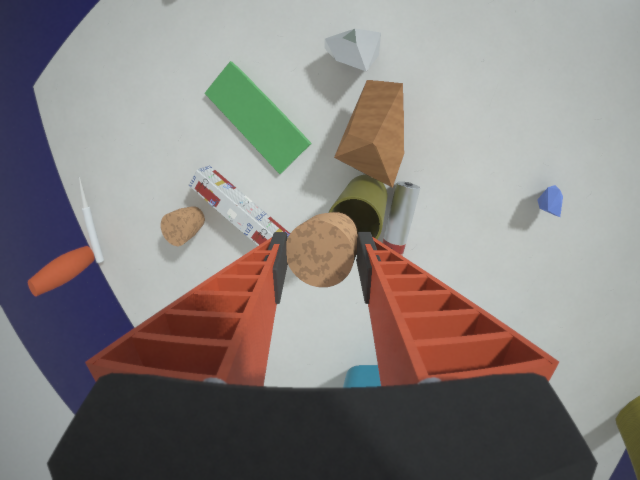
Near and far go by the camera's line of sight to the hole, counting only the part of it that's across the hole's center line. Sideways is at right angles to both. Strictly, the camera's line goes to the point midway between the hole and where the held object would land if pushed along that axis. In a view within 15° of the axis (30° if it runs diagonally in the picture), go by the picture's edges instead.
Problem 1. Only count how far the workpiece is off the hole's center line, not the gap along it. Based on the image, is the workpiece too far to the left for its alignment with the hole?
Yes
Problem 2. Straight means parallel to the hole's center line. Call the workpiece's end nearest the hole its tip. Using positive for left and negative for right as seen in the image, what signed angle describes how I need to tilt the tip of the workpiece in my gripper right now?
3.2°
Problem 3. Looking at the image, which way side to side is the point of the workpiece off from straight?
Right
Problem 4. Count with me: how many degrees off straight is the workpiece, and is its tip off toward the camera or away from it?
3.2 degrees, away from the camera.
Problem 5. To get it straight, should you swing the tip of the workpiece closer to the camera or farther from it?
closer
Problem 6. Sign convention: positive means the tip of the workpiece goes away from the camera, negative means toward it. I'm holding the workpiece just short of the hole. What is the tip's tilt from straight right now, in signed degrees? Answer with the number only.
3.2
